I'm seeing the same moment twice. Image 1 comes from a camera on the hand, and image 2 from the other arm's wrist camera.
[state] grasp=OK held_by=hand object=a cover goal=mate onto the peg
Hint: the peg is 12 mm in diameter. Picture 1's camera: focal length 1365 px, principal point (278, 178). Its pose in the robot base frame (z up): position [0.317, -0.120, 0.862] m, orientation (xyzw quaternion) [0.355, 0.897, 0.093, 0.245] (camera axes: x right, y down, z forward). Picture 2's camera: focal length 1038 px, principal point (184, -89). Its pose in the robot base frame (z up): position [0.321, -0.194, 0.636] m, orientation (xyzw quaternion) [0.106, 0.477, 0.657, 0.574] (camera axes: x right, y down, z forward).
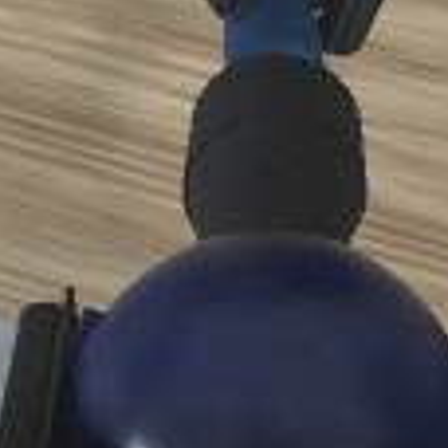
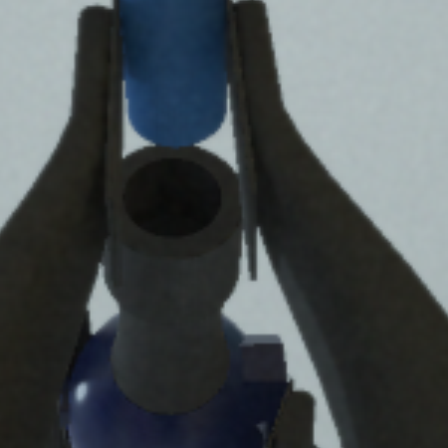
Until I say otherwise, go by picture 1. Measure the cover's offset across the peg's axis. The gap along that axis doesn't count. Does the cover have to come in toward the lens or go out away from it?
out
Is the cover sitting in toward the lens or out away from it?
in
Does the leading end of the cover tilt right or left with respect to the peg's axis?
Right
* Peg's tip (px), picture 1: (275, 86)
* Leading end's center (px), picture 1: (276, 129)
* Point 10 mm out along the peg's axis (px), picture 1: (278, 127)
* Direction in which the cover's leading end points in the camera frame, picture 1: [0.01, -0.51, 0.86]
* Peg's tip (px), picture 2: (177, 109)
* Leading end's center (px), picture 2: (172, 196)
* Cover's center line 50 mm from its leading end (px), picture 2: (169, 408)
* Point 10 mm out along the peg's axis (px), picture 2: (179, 166)
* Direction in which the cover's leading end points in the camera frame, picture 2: [0.02, -0.81, -0.58]
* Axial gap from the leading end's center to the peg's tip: 13.8 mm
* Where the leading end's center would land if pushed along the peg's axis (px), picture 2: (168, 119)
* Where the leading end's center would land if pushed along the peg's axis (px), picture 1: (272, 72)
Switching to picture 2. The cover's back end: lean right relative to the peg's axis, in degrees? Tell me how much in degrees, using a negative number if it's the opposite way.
-3
